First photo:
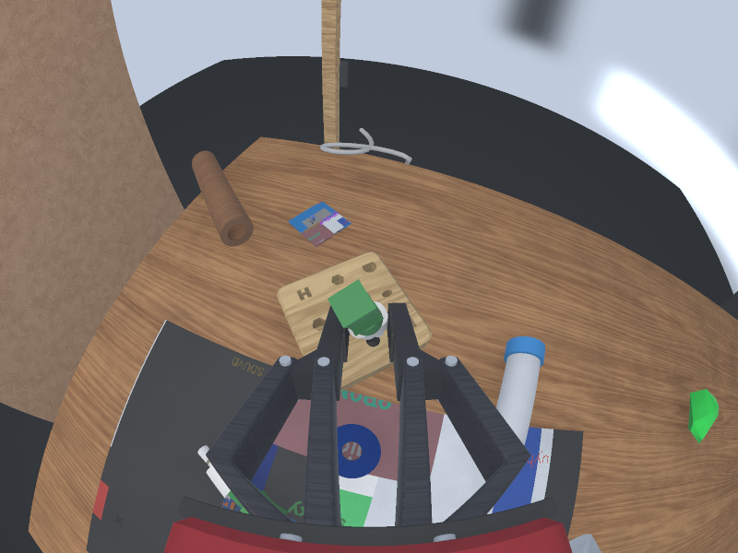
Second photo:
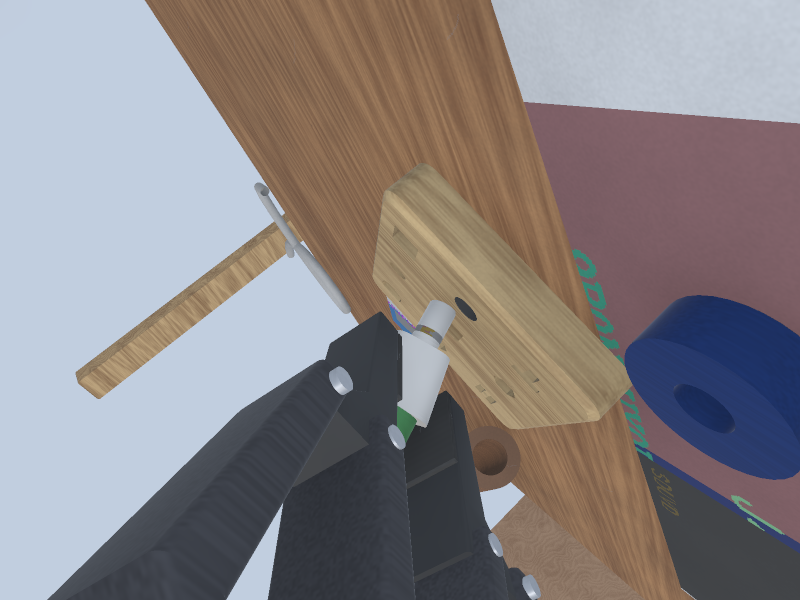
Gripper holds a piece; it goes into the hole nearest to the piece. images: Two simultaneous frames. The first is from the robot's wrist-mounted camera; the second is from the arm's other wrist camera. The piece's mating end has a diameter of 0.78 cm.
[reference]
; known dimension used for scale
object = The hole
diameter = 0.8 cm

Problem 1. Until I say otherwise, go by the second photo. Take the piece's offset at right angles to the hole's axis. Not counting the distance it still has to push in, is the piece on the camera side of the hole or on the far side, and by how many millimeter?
On the far side, 3.1 mm.

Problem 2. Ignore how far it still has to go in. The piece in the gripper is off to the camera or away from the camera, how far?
Away from the camera, 3.1 mm.

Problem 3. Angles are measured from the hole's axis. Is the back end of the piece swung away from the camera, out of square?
No

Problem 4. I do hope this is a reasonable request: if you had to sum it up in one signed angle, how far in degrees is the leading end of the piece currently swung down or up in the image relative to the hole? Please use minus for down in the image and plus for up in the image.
+19°

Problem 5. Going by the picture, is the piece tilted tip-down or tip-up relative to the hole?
tip-up

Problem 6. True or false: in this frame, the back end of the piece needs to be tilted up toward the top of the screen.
True

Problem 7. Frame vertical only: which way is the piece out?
Toward the top

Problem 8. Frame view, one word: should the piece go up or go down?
down

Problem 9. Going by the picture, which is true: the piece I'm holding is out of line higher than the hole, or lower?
higher
